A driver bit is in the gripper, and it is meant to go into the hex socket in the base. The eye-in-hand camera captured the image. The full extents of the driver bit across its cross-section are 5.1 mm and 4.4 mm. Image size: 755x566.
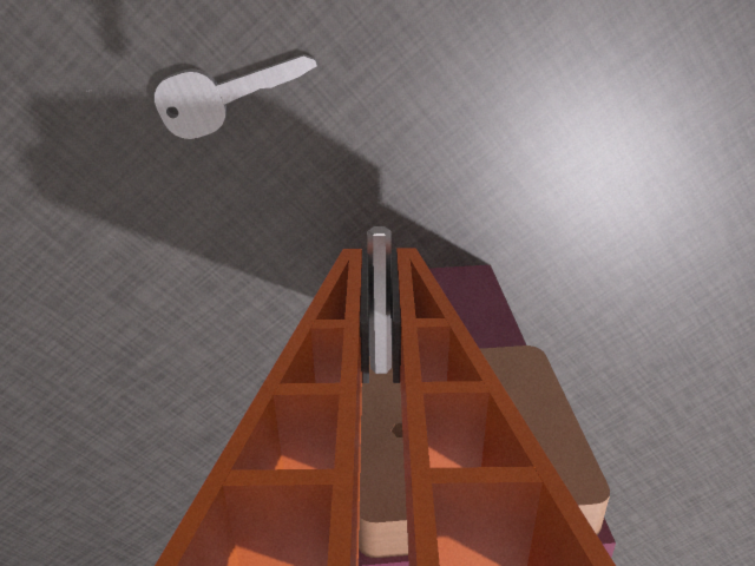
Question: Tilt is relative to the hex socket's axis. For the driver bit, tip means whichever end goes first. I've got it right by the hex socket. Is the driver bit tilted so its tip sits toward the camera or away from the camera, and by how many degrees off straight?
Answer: Tip toward the camera, 5°

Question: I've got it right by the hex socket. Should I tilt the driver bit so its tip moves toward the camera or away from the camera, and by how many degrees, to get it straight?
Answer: Tip away from the camera, 5°

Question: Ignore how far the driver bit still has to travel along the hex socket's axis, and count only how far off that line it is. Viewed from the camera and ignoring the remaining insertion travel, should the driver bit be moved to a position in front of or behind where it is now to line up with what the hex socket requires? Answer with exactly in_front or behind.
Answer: behind

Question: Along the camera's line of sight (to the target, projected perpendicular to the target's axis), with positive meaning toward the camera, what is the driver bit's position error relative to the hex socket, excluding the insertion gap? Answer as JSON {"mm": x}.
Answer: {"mm": 3}

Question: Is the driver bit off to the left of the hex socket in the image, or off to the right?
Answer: It's off to the left.

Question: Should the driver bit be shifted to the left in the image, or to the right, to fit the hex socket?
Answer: It should be shifted to the right.

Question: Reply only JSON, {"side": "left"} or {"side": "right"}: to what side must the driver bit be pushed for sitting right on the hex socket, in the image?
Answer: {"side": "right"}
